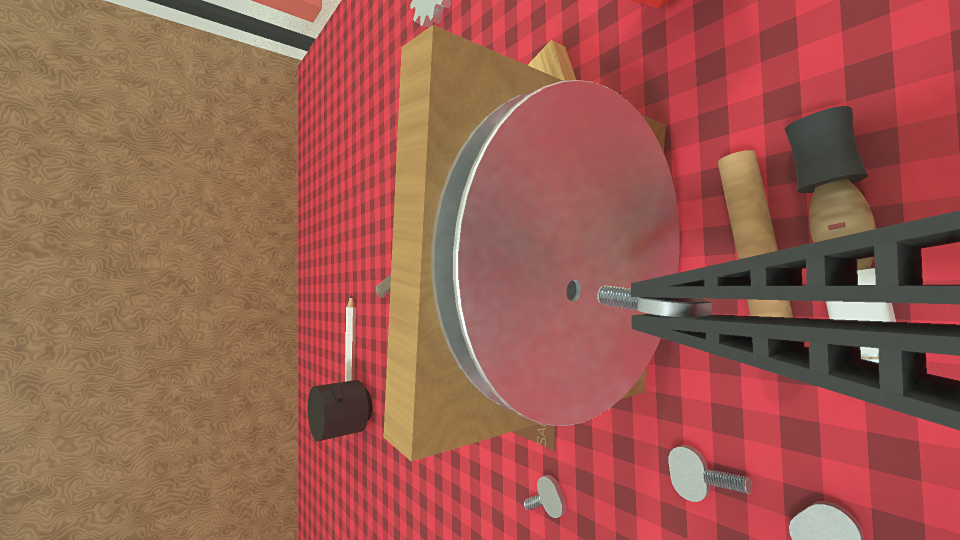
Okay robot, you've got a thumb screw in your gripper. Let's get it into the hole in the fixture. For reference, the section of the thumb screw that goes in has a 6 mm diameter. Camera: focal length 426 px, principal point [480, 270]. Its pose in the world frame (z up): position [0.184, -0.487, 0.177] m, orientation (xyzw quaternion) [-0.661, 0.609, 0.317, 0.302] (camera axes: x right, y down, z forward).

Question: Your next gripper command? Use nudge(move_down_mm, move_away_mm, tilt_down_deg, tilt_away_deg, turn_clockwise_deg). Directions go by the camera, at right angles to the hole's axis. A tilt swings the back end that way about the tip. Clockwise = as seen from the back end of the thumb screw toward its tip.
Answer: nudge(0.0, 0.0, 0, 0, 0)
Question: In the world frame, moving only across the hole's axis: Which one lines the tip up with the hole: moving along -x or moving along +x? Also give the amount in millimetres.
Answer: 0.0 mm
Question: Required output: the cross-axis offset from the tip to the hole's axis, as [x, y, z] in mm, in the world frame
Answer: [0.0, 0.0, 0.0]
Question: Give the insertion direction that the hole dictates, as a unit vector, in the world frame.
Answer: [0.00, 1.00, 0.00]
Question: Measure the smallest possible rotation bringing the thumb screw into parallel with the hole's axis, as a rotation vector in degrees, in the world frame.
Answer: [0, 0, 0]
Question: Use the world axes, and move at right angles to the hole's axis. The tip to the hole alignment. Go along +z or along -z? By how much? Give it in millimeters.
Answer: 0.0 mm
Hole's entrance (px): [573, 290]
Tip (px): [603, 294]
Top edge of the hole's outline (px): [575, 279]
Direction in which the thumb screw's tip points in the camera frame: [-0.61, -0.07, 0.79]
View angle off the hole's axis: 51°
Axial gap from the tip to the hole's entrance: 11.2 mm
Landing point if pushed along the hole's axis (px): [573, 290]
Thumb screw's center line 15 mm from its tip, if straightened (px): [649, 301]
